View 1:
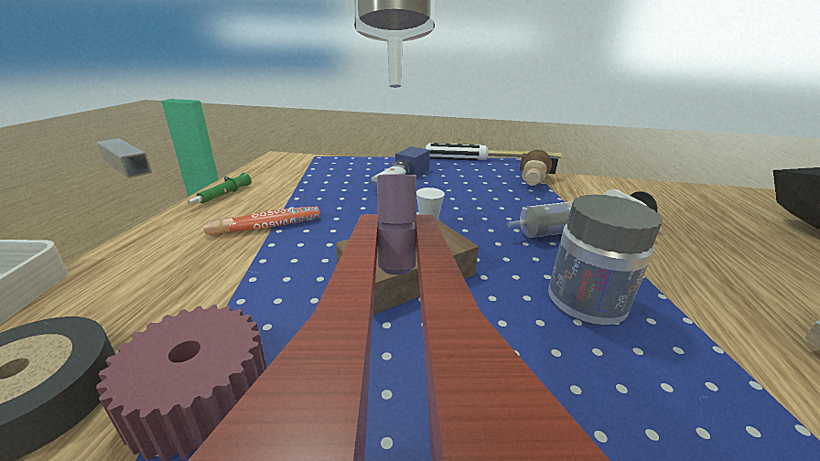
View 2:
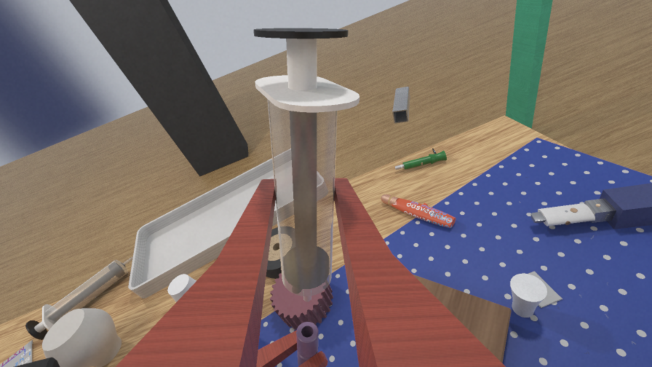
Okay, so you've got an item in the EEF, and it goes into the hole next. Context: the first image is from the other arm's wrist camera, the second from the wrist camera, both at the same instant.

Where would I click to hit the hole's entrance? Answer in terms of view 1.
(396, 174)
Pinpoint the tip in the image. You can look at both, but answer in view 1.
(395, 86)
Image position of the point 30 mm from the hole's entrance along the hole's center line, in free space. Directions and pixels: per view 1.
(396, 59)
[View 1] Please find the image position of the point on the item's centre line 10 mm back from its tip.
(394, 46)
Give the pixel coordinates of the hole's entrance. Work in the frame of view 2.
(307, 331)
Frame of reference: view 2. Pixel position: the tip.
(307, 298)
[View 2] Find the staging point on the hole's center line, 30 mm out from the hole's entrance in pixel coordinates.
(306, 289)
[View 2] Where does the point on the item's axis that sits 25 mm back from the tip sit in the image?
(306, 257)
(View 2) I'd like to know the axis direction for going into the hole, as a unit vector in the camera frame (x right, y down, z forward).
[-0.01, 0.87, 0.49]
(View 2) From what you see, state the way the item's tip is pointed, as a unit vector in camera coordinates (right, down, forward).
[-0.01, 0.87, 0.48]
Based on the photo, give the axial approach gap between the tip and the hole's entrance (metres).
0.0233
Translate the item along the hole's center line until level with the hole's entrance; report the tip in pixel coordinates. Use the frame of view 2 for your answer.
(307, 330)
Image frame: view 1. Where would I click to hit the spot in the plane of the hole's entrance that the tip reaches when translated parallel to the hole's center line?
(395, 174)
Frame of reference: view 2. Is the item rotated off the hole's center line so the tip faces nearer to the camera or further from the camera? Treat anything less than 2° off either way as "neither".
neither
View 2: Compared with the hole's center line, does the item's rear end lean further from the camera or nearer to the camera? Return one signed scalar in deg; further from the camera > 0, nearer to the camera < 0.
1
